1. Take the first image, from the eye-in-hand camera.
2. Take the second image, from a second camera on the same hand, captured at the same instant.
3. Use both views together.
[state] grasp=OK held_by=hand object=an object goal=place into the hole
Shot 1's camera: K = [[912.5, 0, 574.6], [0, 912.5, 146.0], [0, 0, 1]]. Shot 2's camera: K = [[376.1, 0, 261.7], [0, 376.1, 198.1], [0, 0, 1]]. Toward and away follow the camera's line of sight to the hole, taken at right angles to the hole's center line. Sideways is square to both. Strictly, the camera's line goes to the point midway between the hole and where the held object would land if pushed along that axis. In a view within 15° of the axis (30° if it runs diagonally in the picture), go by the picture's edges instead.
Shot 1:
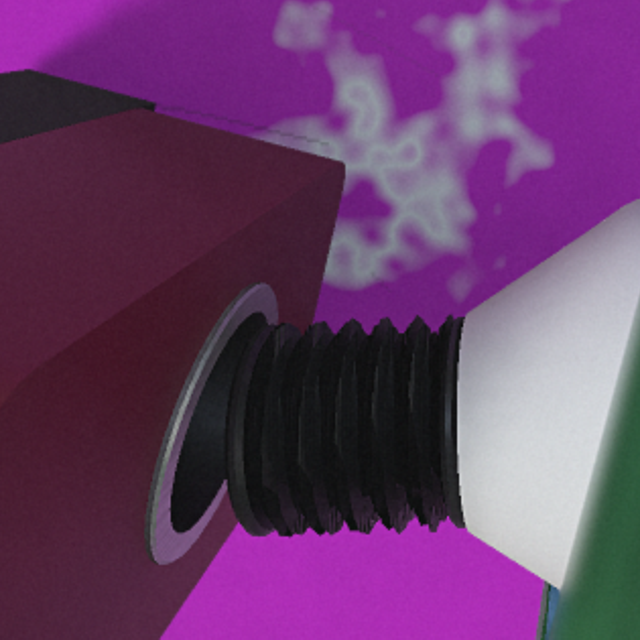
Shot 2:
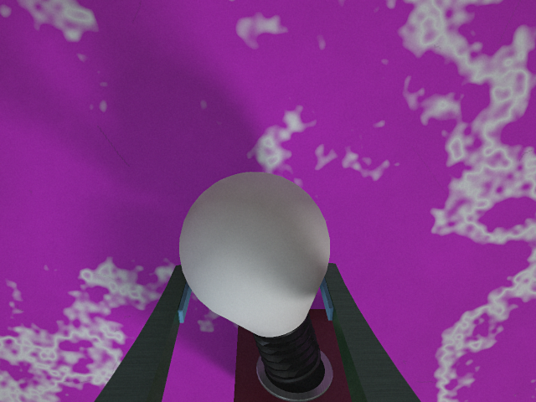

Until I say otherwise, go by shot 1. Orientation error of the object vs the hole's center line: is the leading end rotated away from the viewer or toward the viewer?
away
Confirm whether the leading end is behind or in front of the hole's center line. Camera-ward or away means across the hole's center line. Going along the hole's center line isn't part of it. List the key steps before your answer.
Shot 1: leading end at (260, 427), hole at (224, 418)
Shot 2: leading end at (293, 361), hole at (294, 367)
Let g be the gap along the axis, d the offset away from shot 1's camera, and s the offset downward in shot 1
s ≈ -0.1 mm
In shot 1 it looks 4.5 mm out along the axis: 0.97 g + 0.25 d = 4.5
In shot 2 it looks 2.4 mm out along the axis: 0.69 g + 0.67 d - 0.27 s = 2.4
Solving: g = 5.1 mm, d = -1.7 mm
Answer: in front
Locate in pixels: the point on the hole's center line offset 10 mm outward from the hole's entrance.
(301, 438)
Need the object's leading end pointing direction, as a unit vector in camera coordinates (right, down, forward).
[-1.00, 0.04, 0.00]
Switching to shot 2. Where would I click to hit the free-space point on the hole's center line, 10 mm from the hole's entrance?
(295, 350)
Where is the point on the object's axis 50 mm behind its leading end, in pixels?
(261, 266)
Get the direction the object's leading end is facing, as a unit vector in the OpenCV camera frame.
[0.28, 0.90, 0.34]
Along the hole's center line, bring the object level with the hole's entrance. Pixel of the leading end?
(292, 369)
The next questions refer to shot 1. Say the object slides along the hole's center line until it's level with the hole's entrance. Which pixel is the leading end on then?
(220, 417)
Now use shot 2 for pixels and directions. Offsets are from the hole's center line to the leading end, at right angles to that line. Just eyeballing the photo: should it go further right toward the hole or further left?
It should go further right.
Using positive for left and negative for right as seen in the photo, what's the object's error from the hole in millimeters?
+0.7 mm
